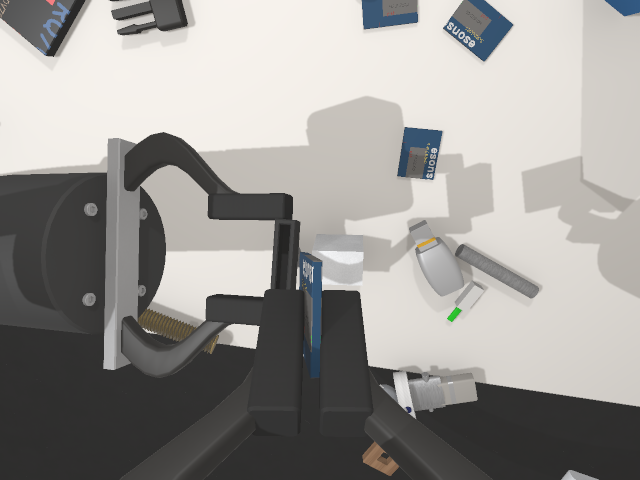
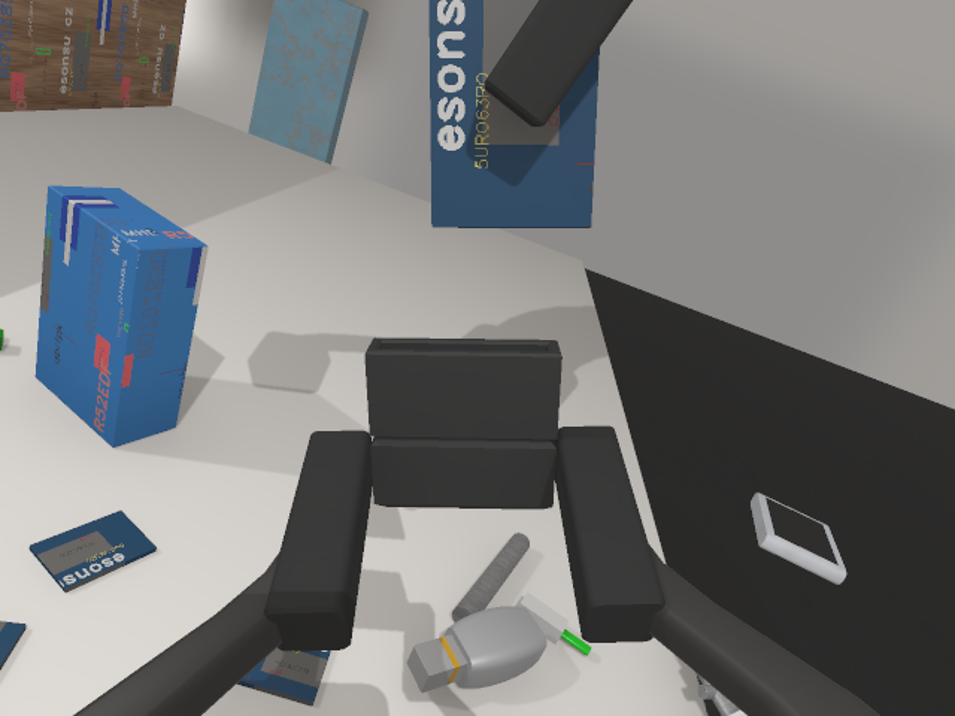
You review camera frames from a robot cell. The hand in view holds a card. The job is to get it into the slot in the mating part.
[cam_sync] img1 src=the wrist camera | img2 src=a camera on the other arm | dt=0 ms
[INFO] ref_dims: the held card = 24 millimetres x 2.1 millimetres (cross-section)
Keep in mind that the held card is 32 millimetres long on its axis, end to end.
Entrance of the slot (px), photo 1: (282, 264)
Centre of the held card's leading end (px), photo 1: (302, 295)
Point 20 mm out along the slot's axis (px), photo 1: (275, 270)
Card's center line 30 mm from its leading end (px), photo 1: (315, 317)
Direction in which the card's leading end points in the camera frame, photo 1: [-0.13, -0.03, 0.99]
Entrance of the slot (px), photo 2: (464, 345)
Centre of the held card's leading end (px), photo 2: (511, 227)
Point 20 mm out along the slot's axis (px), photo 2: (464, 209)
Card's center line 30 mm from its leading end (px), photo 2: (515, 9)
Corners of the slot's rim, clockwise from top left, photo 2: (381, 340), (547, 342), (549, 350), (378, 348)
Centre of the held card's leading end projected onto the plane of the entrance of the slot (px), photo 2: (508, 329)
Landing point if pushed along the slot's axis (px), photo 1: (305, 287)
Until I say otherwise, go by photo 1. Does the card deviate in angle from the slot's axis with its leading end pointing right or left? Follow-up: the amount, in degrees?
Left, 8°
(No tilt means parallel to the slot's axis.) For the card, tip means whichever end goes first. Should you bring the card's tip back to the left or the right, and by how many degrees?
The right, 8°
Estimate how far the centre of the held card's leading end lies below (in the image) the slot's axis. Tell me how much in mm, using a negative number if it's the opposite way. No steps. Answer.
+7.4
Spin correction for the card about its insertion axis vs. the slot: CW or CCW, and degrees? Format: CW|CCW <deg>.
CW 3
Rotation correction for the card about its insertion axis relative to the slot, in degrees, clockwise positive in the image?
+3
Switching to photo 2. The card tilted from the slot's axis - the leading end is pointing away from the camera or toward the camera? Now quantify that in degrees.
Toward, 8°
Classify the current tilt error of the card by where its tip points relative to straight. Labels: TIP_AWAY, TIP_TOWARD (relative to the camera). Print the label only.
TIP_TOWARD
